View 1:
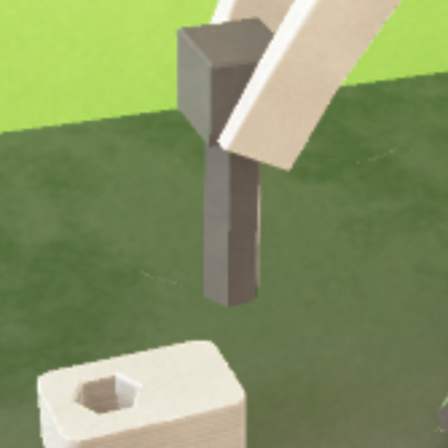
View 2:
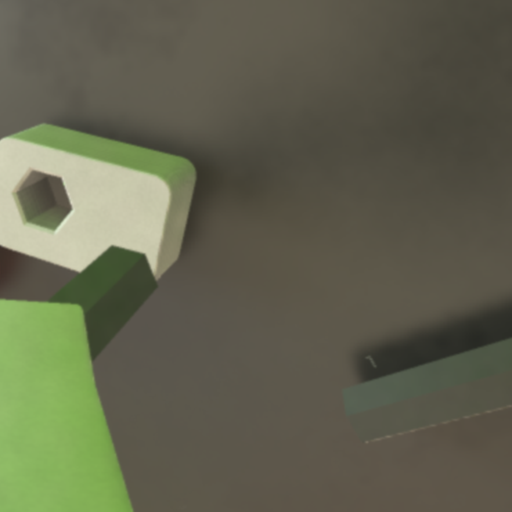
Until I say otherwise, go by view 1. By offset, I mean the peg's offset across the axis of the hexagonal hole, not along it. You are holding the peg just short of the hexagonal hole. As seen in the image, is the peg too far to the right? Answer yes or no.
Yes
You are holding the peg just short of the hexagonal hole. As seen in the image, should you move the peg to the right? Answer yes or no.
No
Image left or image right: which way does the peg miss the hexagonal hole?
Image right
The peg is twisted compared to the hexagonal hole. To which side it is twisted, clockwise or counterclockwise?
Counterclockwise
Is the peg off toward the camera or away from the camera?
away from the camera
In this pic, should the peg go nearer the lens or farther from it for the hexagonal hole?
Nearer
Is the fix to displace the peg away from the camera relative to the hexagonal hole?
No
